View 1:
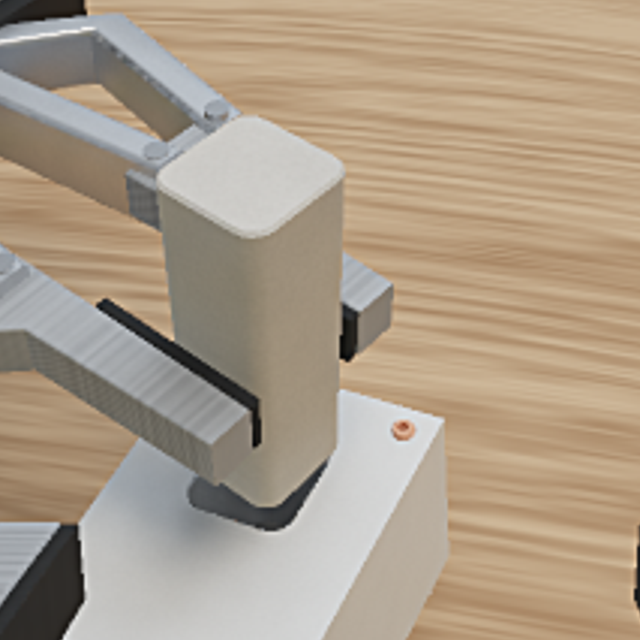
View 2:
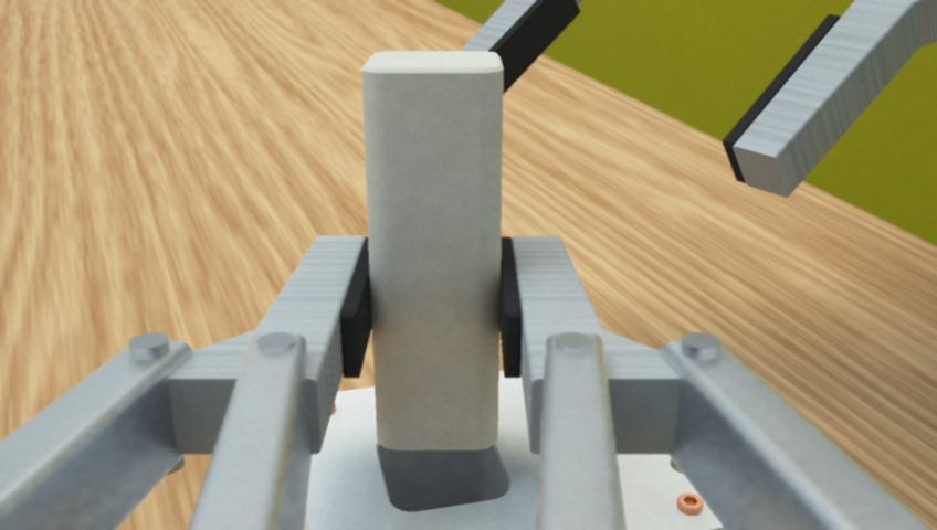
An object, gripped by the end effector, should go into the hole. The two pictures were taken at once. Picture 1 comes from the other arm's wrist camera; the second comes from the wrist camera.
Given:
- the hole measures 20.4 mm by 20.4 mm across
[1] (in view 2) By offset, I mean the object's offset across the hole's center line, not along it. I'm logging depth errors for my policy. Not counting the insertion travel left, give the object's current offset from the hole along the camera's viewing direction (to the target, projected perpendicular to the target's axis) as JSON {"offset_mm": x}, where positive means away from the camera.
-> {"offset_mm": 2}

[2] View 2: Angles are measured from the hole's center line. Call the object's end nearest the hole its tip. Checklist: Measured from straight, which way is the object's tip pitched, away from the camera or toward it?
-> The tip is pitched 7° toward the camera.

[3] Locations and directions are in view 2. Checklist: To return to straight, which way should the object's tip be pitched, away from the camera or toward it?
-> The tip should be pitched 7° away from the camera.

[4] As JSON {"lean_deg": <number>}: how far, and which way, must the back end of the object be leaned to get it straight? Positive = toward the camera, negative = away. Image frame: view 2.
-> {"lean_deg": 7}

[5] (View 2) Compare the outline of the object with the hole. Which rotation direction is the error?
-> Clockwise

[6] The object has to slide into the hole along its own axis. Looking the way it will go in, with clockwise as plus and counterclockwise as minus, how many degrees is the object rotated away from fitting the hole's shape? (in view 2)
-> +14°
